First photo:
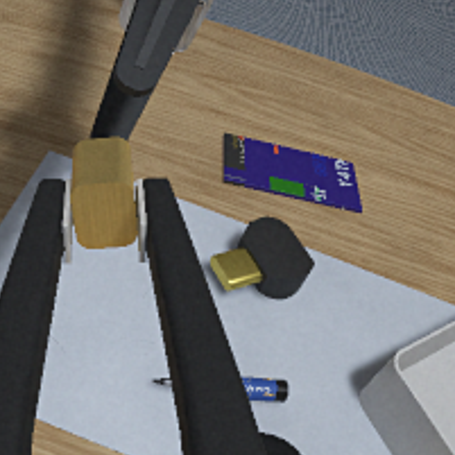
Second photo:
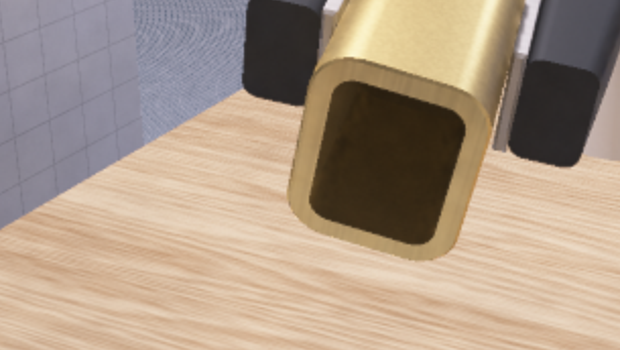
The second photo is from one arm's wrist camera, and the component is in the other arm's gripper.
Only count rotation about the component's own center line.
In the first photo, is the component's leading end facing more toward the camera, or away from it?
Away

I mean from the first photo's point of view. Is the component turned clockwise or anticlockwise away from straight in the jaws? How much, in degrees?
Anticlockwise, 5°
